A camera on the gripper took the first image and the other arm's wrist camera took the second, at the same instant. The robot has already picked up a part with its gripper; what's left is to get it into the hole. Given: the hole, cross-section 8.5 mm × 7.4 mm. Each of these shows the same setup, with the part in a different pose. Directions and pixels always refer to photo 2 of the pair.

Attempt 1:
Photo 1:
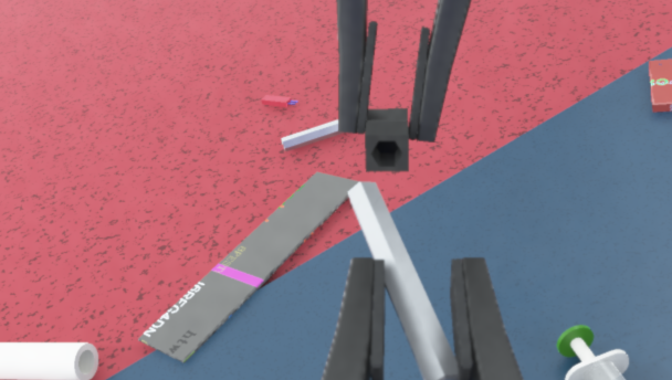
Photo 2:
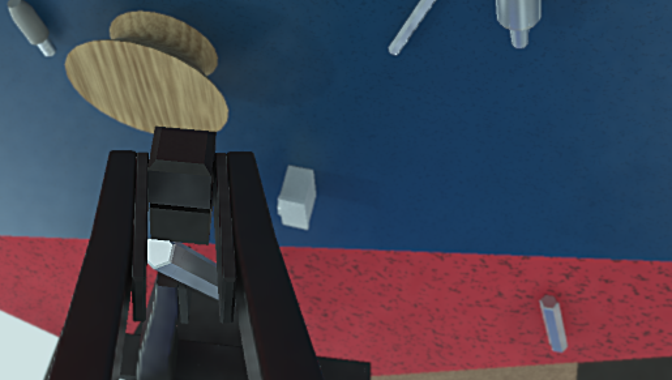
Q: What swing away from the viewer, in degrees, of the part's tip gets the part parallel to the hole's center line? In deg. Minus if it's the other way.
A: 19
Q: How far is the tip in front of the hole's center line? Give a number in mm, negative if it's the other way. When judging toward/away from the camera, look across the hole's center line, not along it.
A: -4
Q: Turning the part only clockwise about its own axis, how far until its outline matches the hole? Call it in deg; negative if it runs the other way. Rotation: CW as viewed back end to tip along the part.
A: -19
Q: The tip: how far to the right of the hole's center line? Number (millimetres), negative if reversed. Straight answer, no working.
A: -5
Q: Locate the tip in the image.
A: [157, 250]
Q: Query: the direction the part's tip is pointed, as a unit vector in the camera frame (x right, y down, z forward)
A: [-0.40, -0.37, -0.84]
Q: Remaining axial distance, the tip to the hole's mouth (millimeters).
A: 17 mm

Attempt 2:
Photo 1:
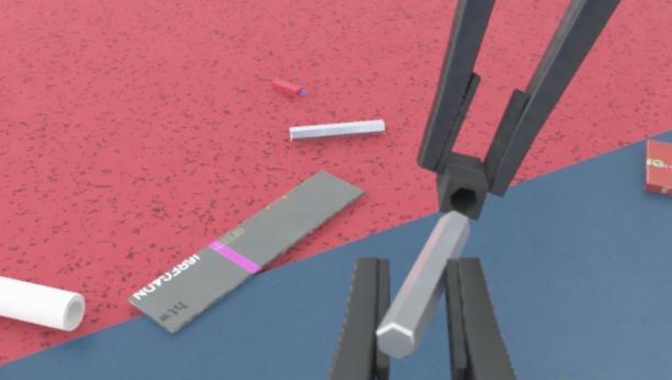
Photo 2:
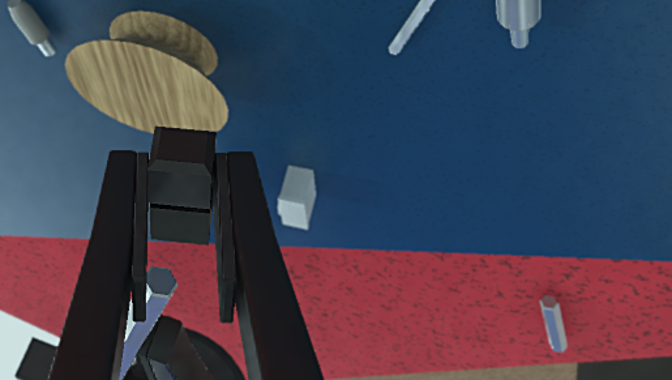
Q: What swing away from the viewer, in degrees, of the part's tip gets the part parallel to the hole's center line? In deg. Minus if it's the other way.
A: 3
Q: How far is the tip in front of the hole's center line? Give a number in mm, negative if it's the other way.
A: 2
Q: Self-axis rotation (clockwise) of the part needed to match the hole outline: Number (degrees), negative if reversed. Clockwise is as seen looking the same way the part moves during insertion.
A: -7
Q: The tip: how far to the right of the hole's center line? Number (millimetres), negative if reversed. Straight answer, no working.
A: -5
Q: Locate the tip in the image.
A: [160, 281]
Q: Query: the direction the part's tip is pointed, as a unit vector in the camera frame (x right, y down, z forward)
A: [0.24, -0.62, -0.74]
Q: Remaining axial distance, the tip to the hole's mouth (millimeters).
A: 21 mm

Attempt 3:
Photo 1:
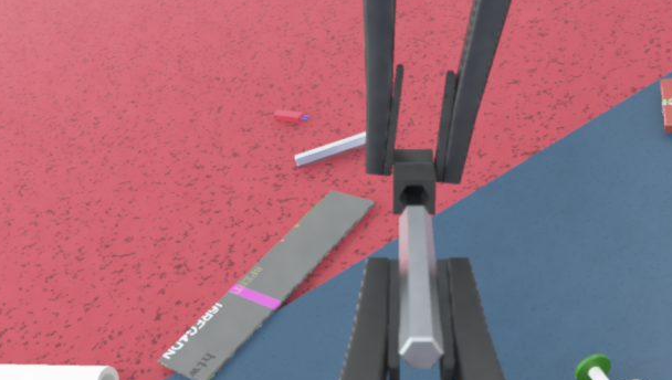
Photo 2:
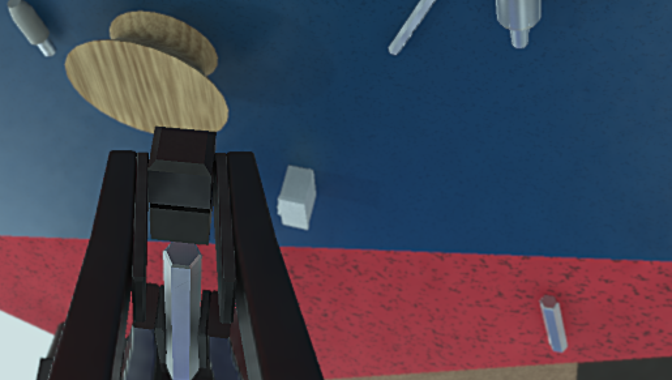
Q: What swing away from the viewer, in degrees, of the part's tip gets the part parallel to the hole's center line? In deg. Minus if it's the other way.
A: 0
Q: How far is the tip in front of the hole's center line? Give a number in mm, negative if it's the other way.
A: 0
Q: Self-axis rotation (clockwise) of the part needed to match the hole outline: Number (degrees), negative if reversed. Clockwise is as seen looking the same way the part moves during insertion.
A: 0
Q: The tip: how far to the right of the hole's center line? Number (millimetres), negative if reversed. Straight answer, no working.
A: 0
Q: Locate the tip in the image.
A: [182, 252]
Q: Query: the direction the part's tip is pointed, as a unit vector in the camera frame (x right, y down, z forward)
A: [-0.03, -0.68, -0.73]
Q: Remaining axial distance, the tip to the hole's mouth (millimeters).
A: 12 mm
